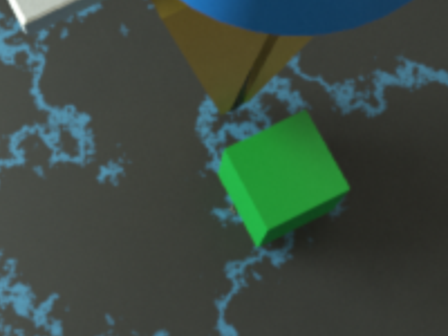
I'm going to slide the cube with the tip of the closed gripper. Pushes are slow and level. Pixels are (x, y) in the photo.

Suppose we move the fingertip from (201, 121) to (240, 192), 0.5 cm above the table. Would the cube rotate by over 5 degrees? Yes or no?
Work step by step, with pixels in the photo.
In the photo, it goes mostly down.
The center of mass is at (280, 181). Projected to the push's height, it's at (277, 188).
The push's line passes left of the center of mass.
Pushing down, left of the center of mass, turns it counterclockwise.
Answer: Yes
